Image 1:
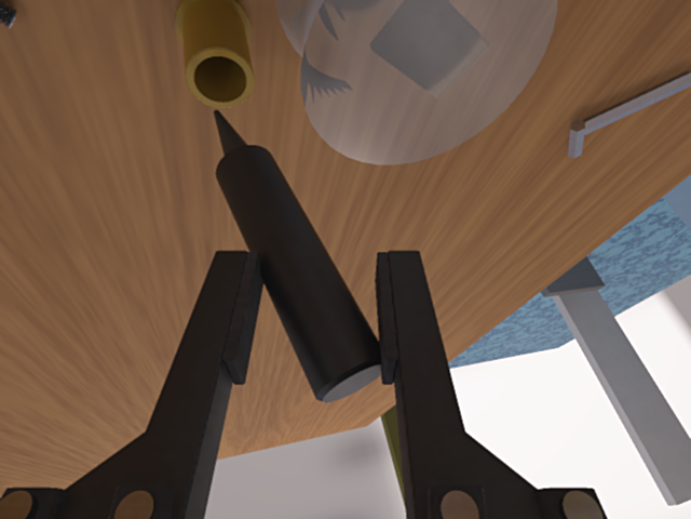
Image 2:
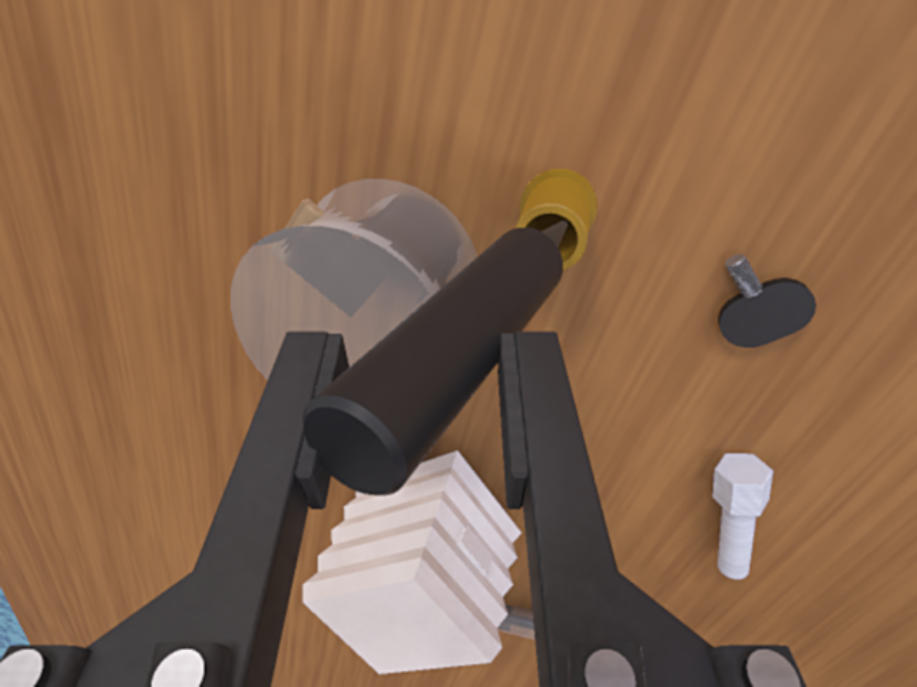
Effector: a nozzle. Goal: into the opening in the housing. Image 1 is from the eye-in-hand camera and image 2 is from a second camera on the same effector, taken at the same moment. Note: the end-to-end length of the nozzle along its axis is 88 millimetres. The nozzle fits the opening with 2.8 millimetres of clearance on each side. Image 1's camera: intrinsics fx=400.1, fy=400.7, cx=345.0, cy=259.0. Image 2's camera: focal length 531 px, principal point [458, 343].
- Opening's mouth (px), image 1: [220, 80]
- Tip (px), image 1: [216, 112]
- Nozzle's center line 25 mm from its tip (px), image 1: [244, 167]
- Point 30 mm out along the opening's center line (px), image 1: [230, 153]
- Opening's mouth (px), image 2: [549, 240]
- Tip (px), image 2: [563, 224]
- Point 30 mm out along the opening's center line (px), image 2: [536, 290]
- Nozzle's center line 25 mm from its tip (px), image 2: [528, 262]
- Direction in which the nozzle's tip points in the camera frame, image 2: [0.45, -0.49, 0.74]
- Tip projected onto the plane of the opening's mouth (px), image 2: [565, 217]
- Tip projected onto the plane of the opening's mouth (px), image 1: [215, 101]
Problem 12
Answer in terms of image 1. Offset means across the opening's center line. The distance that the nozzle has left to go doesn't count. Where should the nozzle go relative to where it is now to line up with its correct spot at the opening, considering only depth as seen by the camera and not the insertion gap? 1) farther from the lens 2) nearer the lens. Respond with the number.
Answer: 2
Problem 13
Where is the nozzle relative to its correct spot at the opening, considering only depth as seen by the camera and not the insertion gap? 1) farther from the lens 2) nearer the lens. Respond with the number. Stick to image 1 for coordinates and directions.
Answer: 1
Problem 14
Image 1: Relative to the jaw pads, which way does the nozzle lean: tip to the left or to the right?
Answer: Left
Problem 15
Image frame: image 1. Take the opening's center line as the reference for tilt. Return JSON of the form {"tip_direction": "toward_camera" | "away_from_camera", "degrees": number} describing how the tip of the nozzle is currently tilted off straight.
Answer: {"tip_direction": "away_from_camera", "degrees": 2.8}
